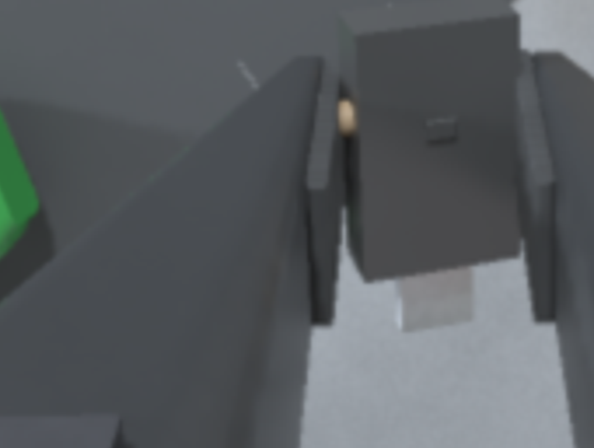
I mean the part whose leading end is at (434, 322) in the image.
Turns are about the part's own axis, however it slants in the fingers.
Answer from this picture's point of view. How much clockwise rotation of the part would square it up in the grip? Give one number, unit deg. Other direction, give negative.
16.9

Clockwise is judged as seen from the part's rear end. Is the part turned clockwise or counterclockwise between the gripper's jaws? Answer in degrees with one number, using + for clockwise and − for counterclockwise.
-16.9

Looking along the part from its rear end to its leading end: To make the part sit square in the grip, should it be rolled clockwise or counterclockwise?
clockwise
